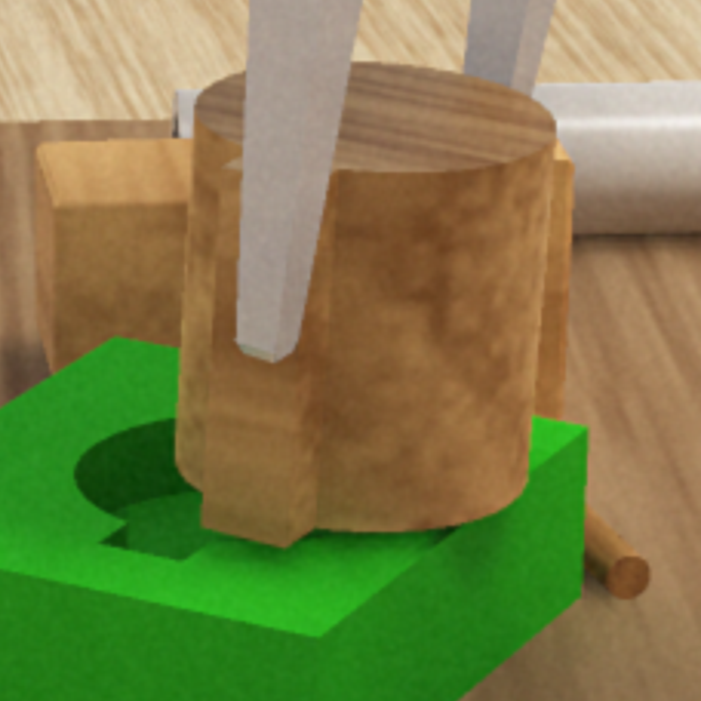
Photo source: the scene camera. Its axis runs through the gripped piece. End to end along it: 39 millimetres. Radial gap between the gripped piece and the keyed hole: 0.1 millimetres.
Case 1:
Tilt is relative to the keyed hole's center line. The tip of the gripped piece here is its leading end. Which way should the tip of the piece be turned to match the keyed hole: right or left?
Right
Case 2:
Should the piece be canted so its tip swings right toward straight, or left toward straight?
Right
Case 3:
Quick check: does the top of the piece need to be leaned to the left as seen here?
Yes.
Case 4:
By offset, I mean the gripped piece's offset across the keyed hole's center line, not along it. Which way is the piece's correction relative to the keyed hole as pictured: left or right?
Left
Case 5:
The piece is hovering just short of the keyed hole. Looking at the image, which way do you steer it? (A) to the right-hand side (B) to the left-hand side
B
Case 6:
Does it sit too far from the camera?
No.
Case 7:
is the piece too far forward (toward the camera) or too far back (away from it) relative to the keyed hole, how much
too far forward, 2 mm
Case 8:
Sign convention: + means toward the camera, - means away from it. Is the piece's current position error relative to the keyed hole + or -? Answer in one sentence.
The error is +.
